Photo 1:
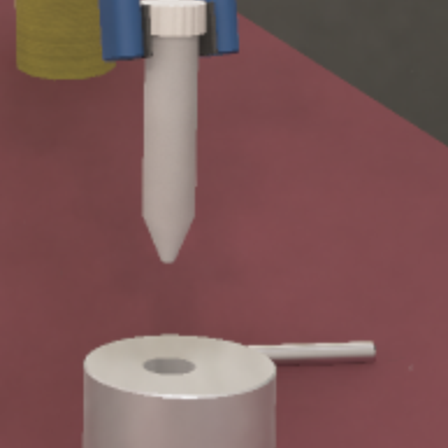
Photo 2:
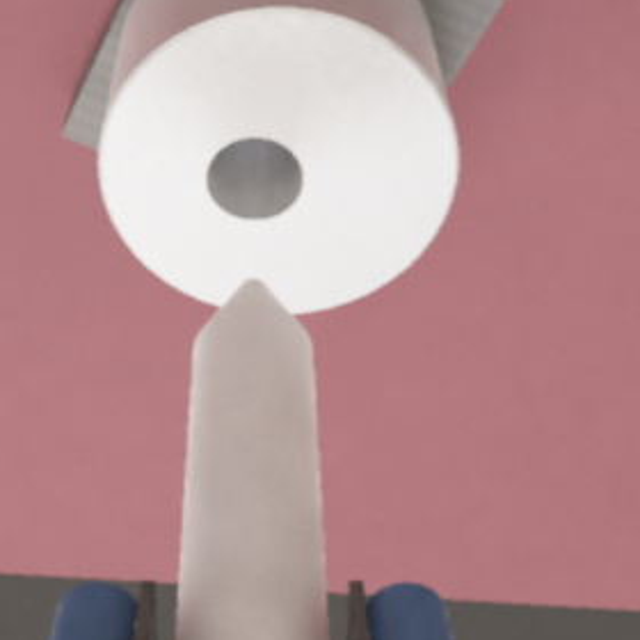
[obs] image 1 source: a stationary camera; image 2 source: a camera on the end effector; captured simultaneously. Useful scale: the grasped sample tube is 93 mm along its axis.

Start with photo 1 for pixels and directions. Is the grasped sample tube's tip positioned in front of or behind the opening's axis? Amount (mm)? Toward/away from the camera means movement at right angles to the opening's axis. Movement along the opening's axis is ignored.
Behind, 2.3 mm
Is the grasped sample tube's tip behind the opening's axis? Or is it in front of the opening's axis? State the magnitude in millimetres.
Behind, 2.3 mm
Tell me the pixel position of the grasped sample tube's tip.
[167, 260]
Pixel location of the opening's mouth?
[169, 366]
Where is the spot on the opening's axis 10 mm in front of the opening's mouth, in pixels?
[169, 339]
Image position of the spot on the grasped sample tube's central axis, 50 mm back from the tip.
[170, 123]
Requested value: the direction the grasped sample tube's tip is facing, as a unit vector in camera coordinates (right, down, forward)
[0.00, 0.99, 0.15]
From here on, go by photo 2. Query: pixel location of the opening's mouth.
[254, 180]
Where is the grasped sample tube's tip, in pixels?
[253, 288]
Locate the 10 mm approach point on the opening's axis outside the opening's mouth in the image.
[254, 208]
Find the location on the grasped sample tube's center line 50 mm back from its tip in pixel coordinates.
[252, 509]
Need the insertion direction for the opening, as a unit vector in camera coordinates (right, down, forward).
[0.00, -0.56, 0.83]
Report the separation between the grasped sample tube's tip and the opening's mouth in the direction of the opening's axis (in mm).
38.5 mm
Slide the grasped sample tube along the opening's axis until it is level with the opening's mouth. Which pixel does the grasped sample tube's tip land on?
[253, 168]
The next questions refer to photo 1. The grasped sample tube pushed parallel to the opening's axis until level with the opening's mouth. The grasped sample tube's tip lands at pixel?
[165, 364]
